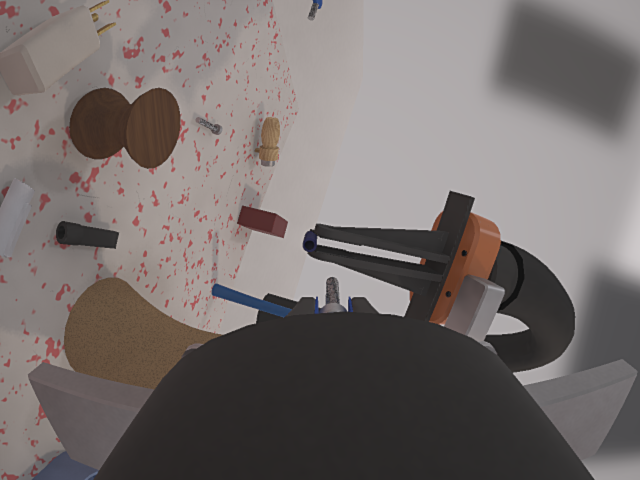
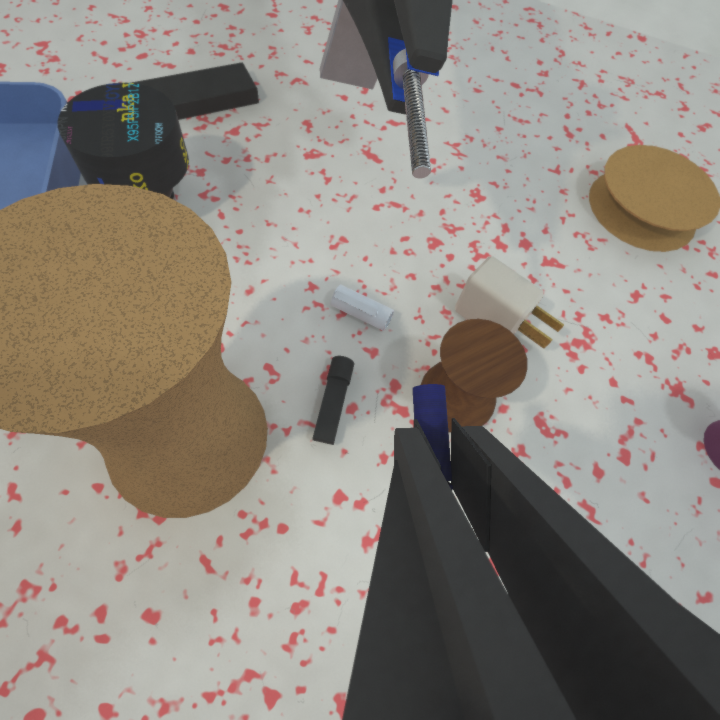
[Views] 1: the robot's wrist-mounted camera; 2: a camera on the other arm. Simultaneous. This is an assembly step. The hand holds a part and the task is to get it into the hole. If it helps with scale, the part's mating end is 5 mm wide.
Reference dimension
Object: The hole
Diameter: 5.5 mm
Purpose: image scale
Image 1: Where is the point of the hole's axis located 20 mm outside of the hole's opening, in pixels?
[307, 253]
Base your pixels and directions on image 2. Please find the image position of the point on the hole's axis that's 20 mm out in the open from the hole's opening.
[423, 312]
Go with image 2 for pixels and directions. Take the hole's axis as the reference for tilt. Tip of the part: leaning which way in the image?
Right
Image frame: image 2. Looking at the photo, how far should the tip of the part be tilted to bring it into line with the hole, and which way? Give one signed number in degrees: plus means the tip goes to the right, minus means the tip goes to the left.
-2°
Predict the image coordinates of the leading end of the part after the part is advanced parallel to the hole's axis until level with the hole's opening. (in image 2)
[436, 377]
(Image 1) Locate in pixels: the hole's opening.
[309, 245]
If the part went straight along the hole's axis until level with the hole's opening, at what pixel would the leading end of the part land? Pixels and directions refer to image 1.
[329, 250]
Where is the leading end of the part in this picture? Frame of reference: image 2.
[421, 173]
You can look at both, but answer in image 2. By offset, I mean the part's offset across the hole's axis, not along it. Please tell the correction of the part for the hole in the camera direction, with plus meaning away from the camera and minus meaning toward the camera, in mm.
+11 mm
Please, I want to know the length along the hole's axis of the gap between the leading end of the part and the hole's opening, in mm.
54
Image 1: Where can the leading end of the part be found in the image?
[332, 282]
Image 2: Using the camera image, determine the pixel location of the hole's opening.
[428, 387]
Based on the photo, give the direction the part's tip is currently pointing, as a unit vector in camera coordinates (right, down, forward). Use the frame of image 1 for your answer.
[0.00, -0.23, 0.97]
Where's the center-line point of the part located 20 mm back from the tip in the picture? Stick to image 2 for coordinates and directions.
[414, 108]
